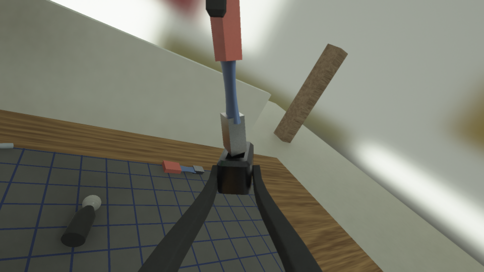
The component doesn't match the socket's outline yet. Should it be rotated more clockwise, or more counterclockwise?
It should be rotated more clockwise.

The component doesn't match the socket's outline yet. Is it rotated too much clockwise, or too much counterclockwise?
It's rotated too much counterclockwise.

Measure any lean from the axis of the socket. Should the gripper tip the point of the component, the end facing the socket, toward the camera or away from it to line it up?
Toward the camera

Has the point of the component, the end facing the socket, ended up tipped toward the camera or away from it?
Away from it

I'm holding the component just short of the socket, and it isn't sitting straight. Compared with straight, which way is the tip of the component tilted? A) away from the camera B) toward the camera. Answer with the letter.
A

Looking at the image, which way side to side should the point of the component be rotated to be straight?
Left

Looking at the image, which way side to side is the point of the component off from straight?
Right

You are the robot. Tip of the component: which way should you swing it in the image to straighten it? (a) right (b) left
b
